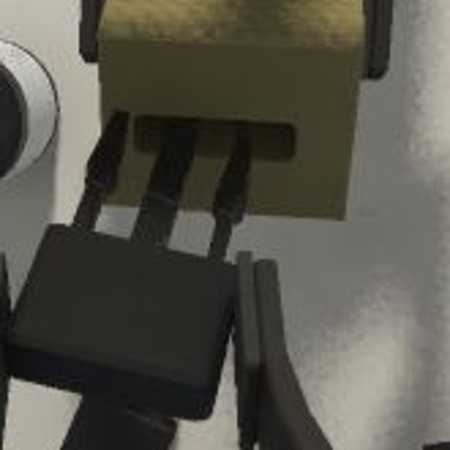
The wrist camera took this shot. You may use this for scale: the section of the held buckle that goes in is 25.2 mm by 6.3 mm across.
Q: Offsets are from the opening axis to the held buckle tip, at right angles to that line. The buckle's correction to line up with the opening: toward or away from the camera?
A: Away

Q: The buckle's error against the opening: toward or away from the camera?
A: Toward

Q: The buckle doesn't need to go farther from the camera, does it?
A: Yes, it does.

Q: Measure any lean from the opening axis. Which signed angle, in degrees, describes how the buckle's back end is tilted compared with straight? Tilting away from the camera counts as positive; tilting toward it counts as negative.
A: +4°

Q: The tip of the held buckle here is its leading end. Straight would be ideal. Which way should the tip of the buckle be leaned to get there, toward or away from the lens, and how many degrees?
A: Away from the lens, 4°

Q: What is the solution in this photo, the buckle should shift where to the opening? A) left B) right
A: B

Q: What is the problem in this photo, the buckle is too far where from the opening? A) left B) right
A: A

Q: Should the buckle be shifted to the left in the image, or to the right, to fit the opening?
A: It should be shifted to the right.

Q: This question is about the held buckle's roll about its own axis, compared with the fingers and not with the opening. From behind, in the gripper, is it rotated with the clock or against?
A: with

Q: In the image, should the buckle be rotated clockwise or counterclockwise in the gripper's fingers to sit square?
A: counterclockwise

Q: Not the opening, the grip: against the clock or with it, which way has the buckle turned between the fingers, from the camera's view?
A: with

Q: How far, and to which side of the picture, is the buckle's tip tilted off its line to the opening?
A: 5° to the right

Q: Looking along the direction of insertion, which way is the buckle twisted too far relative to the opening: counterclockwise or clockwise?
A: clockwise

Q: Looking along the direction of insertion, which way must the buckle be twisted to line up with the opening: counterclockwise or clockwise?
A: counterclockwise
